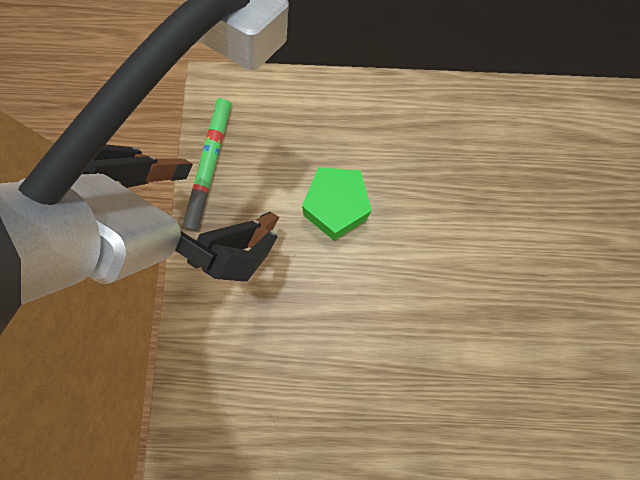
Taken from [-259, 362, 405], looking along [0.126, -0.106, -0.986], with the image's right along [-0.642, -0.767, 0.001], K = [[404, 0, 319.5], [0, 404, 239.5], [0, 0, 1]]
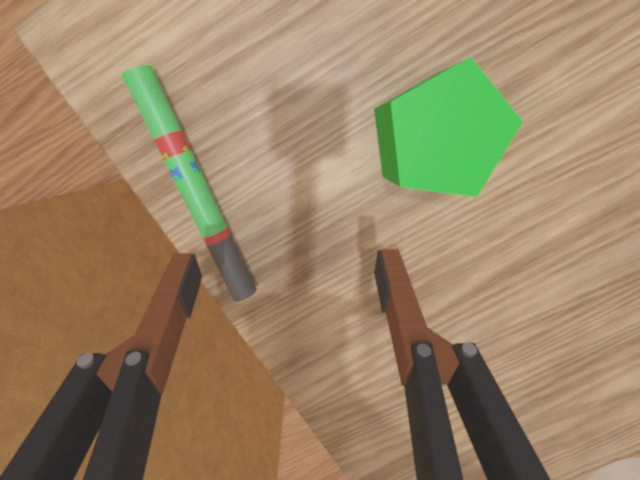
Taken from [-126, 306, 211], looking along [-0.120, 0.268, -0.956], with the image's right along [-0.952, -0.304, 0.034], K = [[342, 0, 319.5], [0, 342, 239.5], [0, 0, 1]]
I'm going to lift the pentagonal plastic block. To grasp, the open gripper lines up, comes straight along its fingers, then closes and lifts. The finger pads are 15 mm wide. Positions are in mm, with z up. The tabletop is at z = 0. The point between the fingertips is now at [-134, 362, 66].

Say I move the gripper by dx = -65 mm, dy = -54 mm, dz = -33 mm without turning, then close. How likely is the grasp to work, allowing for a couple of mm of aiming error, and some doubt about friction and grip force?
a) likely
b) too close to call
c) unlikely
a

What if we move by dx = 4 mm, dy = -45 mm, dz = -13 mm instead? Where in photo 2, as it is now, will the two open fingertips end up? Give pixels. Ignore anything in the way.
[220, 163] and [396, 161]

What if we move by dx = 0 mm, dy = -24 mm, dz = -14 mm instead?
[218, 209] and [387, 207]

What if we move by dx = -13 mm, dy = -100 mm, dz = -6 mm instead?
[290, 41] and [491, 40]

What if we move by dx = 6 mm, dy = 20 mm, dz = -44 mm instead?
[204, 264] and [340, 262]
